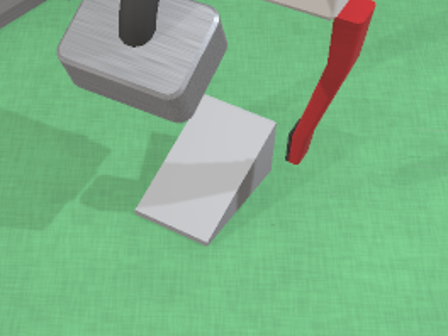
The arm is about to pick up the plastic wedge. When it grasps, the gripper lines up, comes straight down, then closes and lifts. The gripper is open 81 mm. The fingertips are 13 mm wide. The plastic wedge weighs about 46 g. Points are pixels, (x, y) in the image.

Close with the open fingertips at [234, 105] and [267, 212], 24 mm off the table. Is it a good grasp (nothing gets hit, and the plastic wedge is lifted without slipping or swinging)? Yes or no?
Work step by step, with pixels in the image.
Way in: clear.
The fingers overlap it by 9 mm from their tips.
They meet a corner or a slope.
That's too steep for friction to hold.
Answer: No
